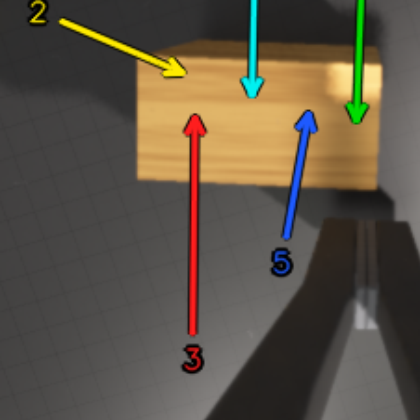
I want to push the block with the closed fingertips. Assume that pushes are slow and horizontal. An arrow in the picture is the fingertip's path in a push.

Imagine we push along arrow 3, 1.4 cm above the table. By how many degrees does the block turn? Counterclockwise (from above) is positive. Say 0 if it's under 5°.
-19
